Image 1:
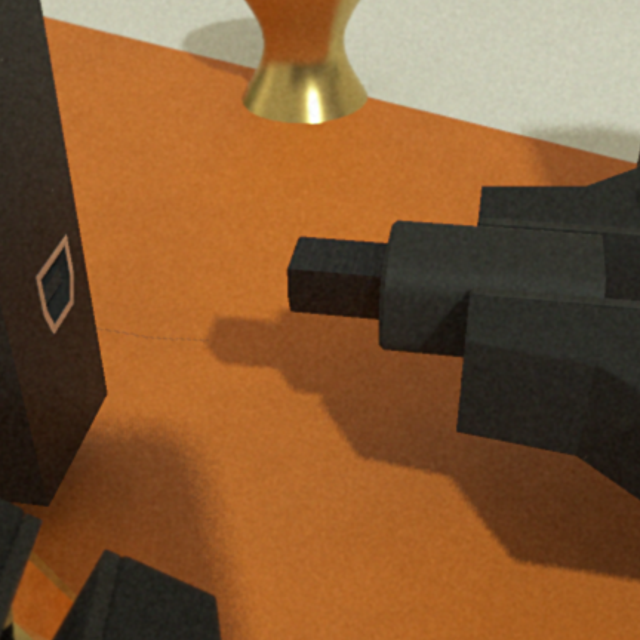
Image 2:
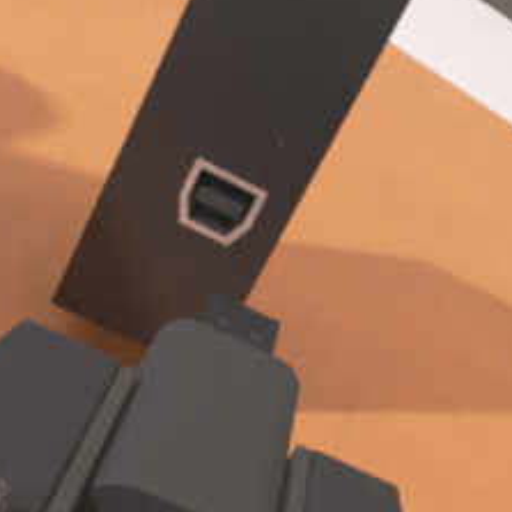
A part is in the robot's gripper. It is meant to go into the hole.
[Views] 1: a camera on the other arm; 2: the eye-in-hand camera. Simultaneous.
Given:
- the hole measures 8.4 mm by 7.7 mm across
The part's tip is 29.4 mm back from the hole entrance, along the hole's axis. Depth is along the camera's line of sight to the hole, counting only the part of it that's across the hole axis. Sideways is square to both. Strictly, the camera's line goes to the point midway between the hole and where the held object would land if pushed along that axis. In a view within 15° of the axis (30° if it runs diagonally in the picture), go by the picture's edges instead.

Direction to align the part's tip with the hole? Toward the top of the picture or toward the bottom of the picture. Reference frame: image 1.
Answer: Down
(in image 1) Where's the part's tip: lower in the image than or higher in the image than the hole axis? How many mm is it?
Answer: 4.1 mm higher
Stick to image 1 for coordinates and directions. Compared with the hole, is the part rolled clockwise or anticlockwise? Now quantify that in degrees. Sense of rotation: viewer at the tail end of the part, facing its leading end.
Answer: 0 deg
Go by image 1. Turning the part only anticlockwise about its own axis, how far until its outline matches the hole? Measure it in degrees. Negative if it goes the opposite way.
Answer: 0
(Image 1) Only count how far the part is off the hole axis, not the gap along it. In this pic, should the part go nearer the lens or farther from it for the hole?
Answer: Nearer
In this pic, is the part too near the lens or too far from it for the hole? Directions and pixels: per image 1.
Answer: Too far
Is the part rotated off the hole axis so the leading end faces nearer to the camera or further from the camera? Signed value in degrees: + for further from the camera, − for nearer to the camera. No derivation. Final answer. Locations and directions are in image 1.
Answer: 0
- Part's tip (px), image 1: (293, 276)
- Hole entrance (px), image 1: (57, 287)
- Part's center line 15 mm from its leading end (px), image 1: (409, 286)
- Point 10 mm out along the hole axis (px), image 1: (131, 294)
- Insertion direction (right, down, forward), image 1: [-0.98, -0.10, 0.18]
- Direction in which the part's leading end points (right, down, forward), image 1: [-0.98, -0.10, 0.18]
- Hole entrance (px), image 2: (218, 204)
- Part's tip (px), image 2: (233, 331)
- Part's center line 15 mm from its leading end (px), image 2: (209, 405)
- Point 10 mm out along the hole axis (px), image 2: (204, 232)
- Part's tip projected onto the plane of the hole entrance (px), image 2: (267, 230)
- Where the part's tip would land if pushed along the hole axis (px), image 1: (77, 258)
